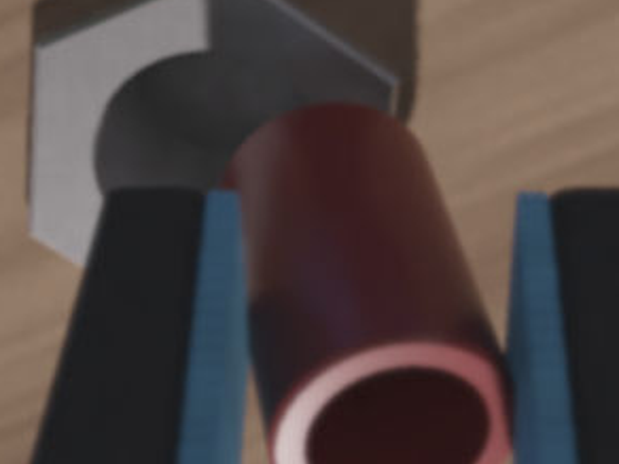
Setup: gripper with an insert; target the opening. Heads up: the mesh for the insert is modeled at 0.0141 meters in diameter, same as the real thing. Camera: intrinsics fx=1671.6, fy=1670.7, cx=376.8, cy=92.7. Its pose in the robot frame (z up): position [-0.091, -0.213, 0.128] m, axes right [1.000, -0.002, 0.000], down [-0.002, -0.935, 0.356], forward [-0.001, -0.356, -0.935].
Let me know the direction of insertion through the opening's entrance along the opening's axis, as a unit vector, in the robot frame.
[0.00, 0.00, -1.00]
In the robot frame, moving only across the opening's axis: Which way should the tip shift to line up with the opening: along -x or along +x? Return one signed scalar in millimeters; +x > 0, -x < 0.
-8.0
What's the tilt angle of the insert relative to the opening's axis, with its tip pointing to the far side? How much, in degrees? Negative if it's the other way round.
-9
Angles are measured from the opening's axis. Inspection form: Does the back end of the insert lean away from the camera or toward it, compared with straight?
The back end leans 9° away from the camera.
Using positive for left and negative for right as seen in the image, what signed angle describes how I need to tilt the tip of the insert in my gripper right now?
-13°
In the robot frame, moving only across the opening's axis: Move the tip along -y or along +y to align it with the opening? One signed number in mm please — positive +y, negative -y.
0.8
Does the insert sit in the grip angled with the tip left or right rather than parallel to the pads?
left
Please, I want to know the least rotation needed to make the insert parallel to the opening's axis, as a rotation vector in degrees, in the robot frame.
[-11, -11, 0]
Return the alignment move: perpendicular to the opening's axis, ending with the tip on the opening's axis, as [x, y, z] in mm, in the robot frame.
[-8.0, 0.8, 0.0]
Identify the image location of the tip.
[326, 193]
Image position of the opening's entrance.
[209, 161]
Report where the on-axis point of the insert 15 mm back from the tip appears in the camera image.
[369, 340]
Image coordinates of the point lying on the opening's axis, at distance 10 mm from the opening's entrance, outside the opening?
[194, 224]
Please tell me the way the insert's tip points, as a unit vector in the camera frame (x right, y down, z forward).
[-0.19, -0.52, 0.83]
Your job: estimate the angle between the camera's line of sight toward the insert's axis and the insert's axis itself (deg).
37
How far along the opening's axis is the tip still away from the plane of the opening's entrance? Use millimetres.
3.6 mm
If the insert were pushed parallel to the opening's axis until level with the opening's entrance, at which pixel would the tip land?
[328, 171]
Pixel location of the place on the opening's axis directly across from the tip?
[204, 182]
